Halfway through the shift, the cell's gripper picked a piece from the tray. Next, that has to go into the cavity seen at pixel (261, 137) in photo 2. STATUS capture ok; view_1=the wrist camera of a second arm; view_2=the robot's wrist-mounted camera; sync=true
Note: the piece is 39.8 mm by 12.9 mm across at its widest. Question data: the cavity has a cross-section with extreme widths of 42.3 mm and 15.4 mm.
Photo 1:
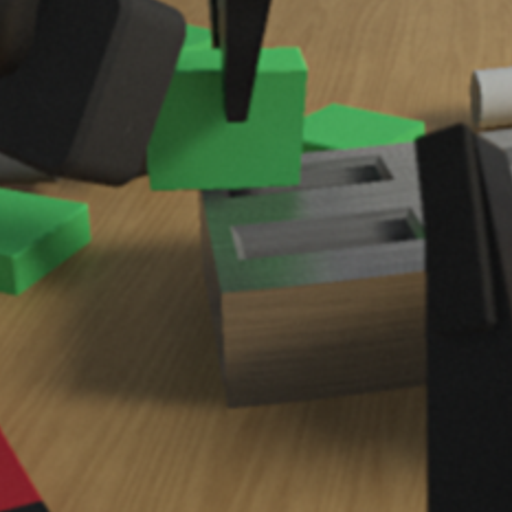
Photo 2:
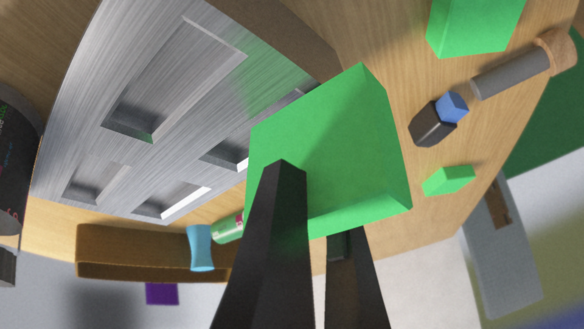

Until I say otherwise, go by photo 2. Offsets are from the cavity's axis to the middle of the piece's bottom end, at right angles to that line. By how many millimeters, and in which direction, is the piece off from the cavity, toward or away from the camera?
14 mm toward the camera

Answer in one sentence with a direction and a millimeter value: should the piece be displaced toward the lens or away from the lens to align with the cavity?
It should be displaced 14 mm away from the lens.

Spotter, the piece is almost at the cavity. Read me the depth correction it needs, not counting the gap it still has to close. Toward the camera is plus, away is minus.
-14 mm

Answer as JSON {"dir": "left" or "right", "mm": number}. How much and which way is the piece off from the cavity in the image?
{"dir": "right", "mm": 18}

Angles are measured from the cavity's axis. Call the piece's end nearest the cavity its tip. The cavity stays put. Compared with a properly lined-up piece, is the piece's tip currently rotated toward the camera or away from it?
The tip is rotated 5° away from the camera.

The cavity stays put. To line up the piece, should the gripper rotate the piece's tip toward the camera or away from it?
Rotate the tip 5° toward the camera.

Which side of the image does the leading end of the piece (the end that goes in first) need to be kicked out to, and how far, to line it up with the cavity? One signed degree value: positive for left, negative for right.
9°

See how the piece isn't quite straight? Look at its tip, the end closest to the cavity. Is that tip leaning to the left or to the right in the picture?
Right
